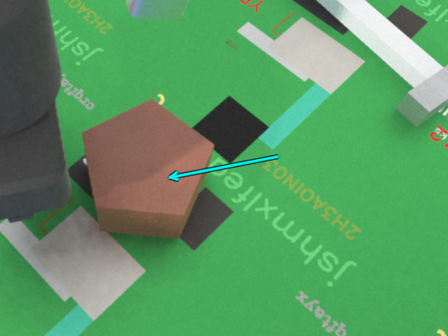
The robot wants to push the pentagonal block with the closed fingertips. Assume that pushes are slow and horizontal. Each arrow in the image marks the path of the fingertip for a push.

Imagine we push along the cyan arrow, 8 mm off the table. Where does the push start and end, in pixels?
From [277, 156] to [170, 177]

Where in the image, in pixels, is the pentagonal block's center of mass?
[145, 172]

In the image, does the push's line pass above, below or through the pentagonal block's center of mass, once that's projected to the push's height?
Through it

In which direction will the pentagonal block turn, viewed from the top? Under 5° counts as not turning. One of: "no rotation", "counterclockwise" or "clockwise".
no rotation
